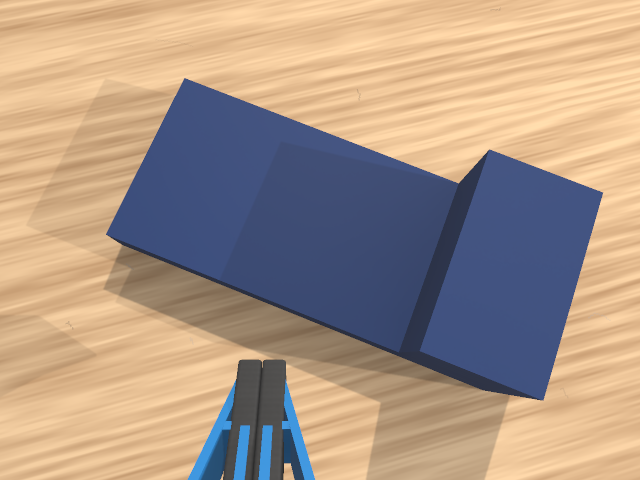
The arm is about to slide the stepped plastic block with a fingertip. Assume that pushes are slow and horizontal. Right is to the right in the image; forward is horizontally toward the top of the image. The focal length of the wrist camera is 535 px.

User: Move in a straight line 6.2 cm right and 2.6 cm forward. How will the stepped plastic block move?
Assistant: It slides, and turns counterclockwise by about 25° (seen from above).

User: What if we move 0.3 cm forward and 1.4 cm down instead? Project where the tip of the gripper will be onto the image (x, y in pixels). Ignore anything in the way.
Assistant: [266, 365]

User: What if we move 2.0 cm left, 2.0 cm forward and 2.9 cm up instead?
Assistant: [166, 287]
